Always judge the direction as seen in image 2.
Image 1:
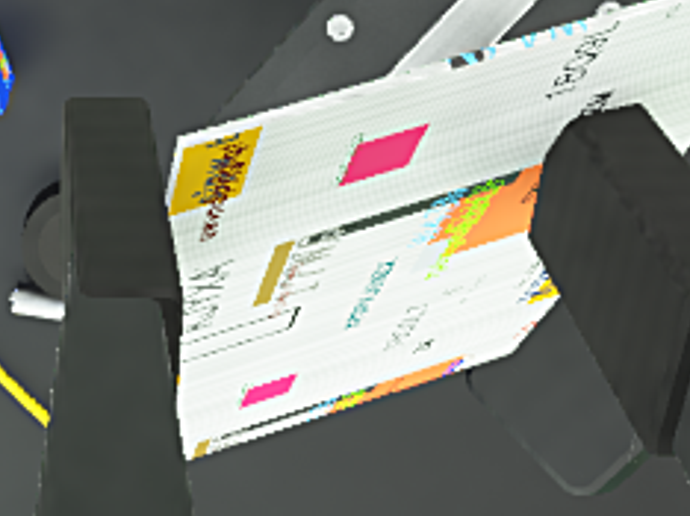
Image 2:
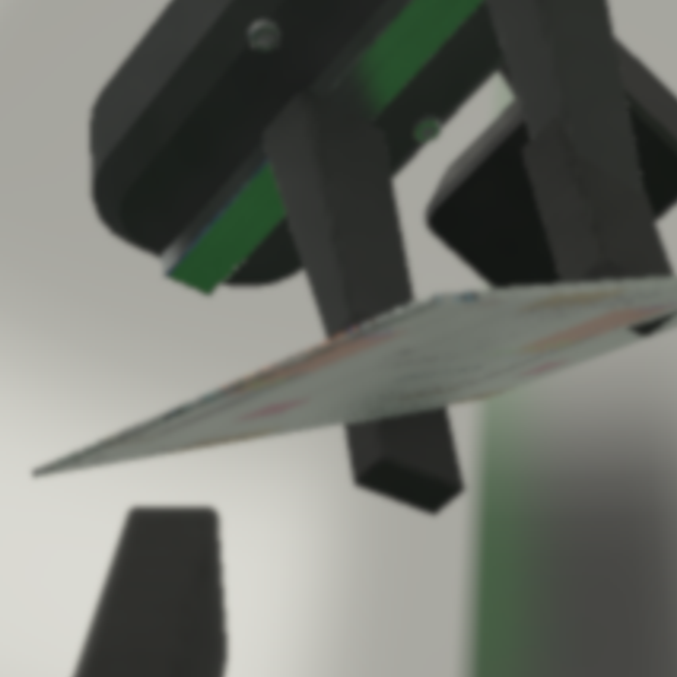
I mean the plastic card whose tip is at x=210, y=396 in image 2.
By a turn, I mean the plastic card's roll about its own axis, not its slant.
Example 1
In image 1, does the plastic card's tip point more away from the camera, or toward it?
Away
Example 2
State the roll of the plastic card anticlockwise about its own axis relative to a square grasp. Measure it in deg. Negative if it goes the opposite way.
-18
